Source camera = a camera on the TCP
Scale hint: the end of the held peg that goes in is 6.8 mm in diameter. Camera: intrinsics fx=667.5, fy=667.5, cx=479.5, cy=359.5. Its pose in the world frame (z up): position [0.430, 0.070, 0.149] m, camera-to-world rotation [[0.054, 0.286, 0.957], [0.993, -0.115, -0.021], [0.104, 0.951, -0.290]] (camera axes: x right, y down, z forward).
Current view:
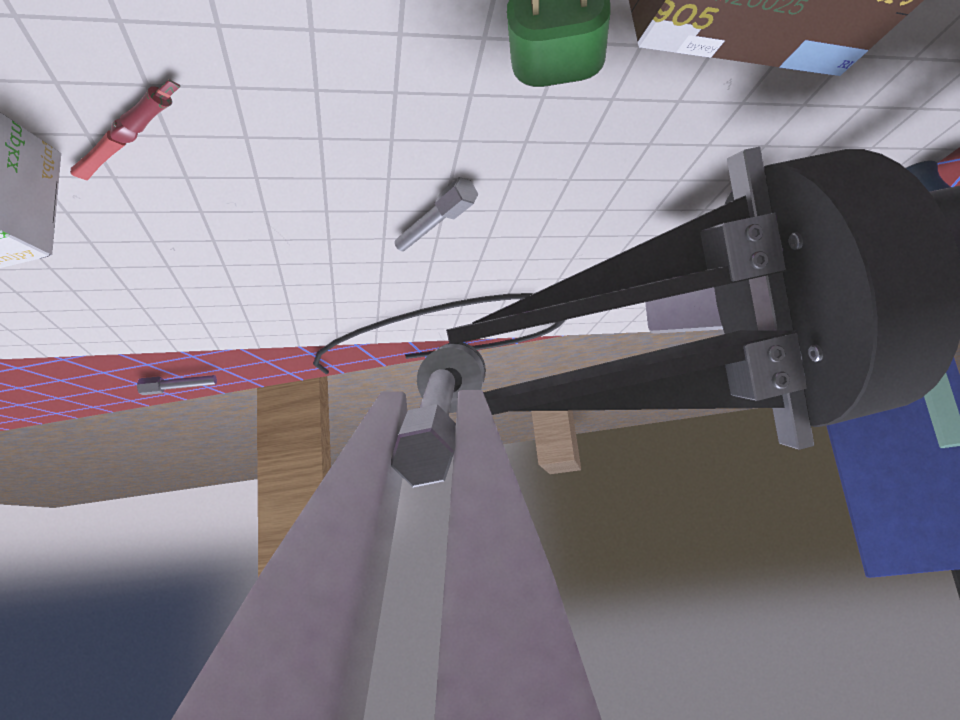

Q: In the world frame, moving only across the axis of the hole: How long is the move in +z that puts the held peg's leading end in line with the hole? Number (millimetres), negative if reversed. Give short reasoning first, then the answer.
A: Move right ≈ 1.0 mm, along [0.01, 0.99, 0.12]
Move down in the image ≈ 0.8 mm, along [0.37, -0.12, 0.92]
z: 1.0 × 0.12 + 0.8 × 0.92 = 0.9 mm
Answer: 0.9

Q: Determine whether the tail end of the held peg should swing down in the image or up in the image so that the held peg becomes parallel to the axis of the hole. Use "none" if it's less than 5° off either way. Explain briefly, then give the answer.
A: Tip at (442, 382)
50 mm back along its center line: (422, 454)
If it were straight, that would be at (414, 414)
The difference has a component of 39.9 px down in the image
At about 5.31 px/mm, that's 39.9 / 5.31 = 7.5 mm
Its tail end leans asin(7.5 / 50) = 9° that way, so its tip points up in the image
Answer: up

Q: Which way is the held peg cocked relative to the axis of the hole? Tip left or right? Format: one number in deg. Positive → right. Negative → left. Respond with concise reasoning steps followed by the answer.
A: Tip at (442, 382)
50 mm back along its center line: (422, 454)
If it were straight, that would be at (414, 414)
The difference has a component of 7.9 px right
At about 5.36 px/mm, that's 7.9 / 5.36 = 1.5 mm
Its tail end leans asin(1.5 / 50) = 2° that way, so its tip points left
Answer: -2

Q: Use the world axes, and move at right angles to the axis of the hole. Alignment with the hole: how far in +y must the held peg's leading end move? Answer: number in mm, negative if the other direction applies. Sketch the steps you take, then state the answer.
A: Move right ≈ 1.0 mm, along [0.01, 0.99, 0.12]
Move down in the image ≈ 0.8 mm, along [0.37, -0.12, 0.92]
y: 1.0 × 0.99 + 0.8 × -0.12 = 0.9 mm
Answer: 0.9

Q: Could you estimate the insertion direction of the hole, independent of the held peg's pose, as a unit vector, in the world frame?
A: [0.93, 0.03, -0.37]

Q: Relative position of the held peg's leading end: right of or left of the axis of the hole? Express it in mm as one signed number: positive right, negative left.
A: -1.0

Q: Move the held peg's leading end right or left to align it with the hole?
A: right

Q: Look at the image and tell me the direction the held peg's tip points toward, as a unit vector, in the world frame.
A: [0.86, 0.02, -0.51]
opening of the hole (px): (449, 380)
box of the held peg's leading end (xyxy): [429, 369, 455, 394]
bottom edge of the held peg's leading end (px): (442, 394)
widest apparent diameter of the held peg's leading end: 26 px
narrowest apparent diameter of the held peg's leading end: 25 px
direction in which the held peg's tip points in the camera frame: [0.02, -0.24, 0.97]
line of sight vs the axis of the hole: 9°
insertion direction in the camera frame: [0.05, -0.09, 1.00]
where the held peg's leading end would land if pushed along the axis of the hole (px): (445, 377)
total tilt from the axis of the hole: 9°
